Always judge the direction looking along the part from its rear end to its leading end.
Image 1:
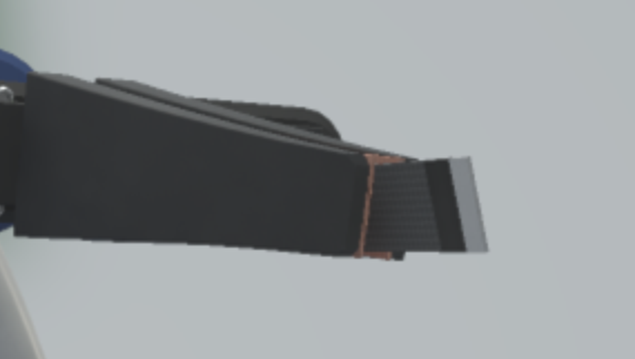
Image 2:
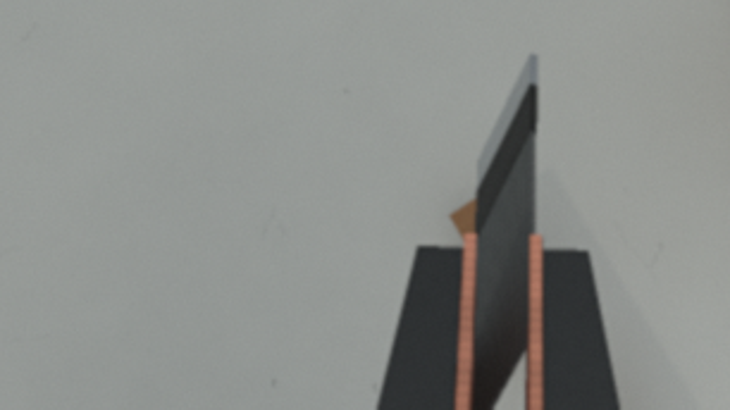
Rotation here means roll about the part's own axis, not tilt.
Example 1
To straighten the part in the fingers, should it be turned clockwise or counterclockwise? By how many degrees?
counterclockwise, 19°
